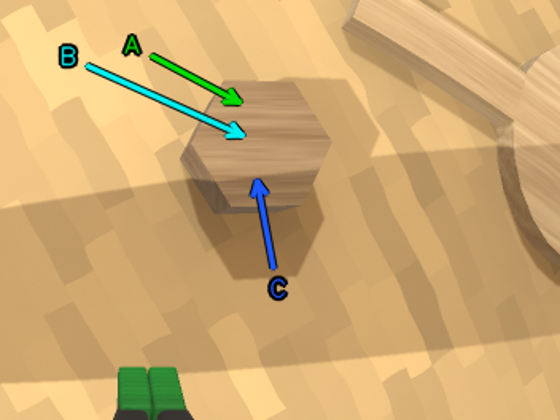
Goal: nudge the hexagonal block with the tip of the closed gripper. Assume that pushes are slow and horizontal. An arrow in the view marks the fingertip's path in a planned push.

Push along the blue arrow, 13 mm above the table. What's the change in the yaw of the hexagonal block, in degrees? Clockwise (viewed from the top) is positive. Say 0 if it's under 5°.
0

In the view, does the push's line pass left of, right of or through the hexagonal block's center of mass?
Through it

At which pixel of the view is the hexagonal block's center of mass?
(252, 150)

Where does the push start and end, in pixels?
From (273, 267) to (257, 181)
